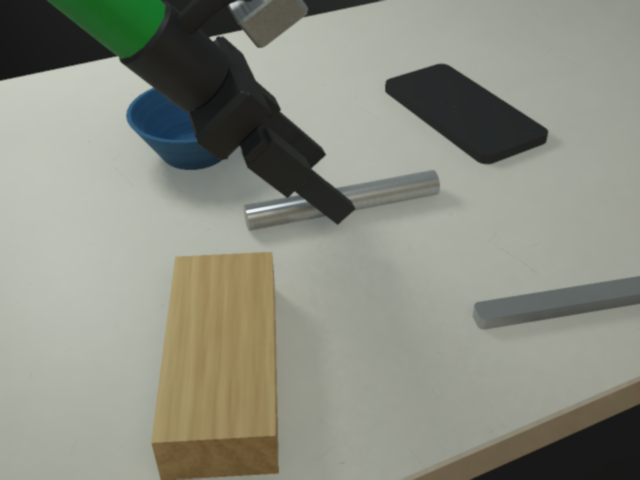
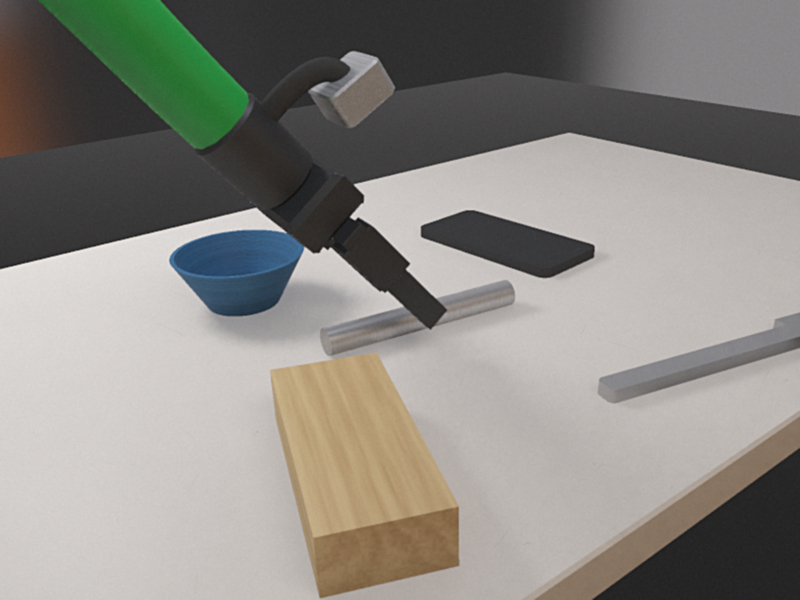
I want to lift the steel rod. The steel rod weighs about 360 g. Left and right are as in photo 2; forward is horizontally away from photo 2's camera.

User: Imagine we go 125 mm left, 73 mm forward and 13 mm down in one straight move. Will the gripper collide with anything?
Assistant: Yes
